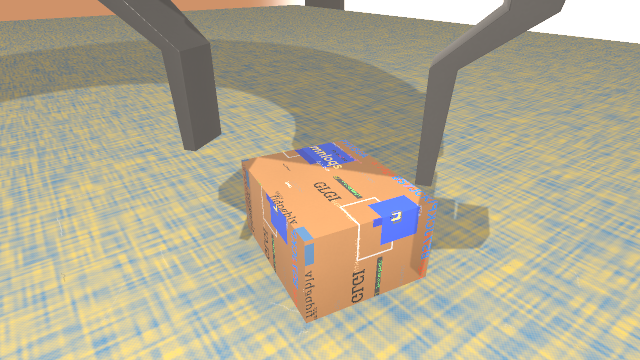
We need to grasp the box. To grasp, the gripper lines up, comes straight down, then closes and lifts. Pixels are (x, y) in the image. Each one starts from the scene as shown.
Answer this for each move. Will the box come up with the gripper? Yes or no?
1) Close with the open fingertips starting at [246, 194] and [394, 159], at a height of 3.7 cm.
No
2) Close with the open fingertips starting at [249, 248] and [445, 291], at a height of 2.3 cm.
No
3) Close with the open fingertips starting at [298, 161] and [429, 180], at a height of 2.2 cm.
No
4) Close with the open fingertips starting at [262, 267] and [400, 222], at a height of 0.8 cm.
Yes
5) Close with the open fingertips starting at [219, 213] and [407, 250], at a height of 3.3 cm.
No
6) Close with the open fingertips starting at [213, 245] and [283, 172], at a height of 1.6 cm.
No
